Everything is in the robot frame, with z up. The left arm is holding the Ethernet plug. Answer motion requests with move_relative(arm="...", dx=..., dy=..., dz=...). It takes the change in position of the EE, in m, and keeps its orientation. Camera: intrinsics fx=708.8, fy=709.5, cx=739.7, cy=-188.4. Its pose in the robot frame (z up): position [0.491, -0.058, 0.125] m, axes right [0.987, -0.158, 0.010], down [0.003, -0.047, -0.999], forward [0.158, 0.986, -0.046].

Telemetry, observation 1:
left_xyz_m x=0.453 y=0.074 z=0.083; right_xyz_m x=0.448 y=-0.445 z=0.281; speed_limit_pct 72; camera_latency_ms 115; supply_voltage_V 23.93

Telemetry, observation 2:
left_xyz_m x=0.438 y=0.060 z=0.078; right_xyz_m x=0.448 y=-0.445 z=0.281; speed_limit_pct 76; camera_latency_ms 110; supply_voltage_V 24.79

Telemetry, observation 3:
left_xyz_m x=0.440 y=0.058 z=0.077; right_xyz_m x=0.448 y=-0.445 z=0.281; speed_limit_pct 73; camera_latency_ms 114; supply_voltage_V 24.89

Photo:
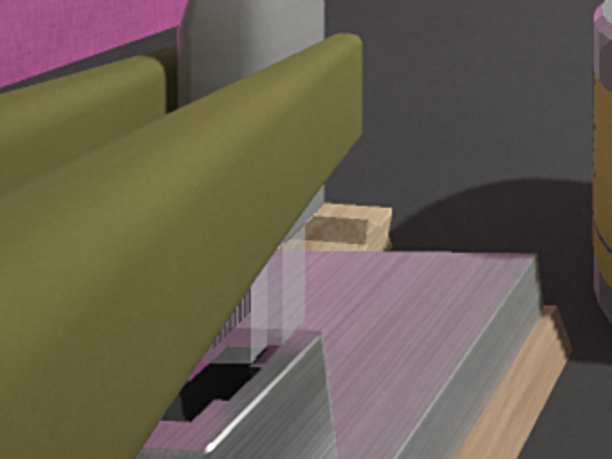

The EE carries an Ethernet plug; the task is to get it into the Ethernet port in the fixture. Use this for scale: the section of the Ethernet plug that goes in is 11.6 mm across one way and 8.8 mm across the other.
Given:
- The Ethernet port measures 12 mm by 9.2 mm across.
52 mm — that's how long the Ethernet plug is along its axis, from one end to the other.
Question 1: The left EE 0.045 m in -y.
move_relative(arm="left", dx=0.000, dy=-0.045, dz=0.000)

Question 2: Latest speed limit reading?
73%

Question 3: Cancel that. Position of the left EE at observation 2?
x=0.438 y=0.060 z=0.078

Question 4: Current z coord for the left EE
0.077 m
